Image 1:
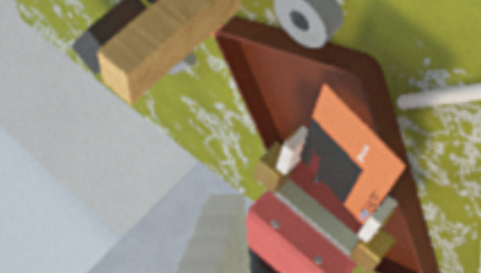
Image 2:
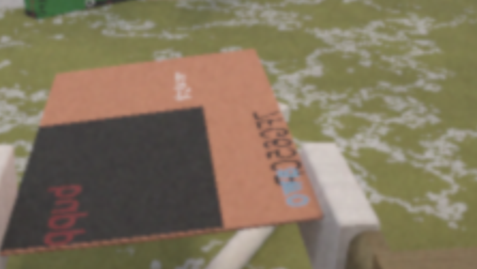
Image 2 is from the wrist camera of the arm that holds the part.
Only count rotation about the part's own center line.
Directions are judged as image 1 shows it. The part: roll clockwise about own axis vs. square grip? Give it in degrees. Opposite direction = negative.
7
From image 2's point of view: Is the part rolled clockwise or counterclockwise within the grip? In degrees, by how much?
7° counterclockwise
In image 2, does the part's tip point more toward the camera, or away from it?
away
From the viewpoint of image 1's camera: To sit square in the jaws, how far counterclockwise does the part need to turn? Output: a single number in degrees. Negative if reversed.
7
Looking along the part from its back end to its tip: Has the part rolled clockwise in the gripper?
no
